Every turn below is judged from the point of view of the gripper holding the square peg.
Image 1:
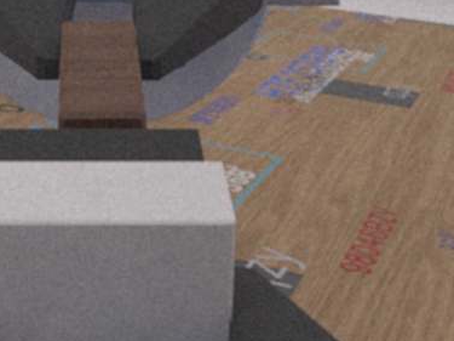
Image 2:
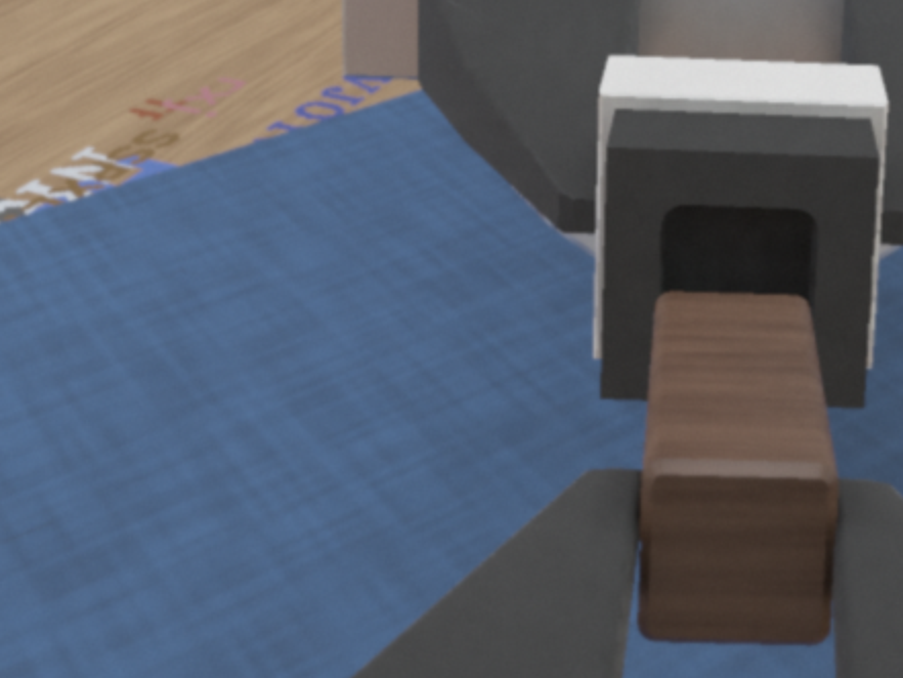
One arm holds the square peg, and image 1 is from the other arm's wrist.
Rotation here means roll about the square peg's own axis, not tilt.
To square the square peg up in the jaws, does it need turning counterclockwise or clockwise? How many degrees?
0 degrees
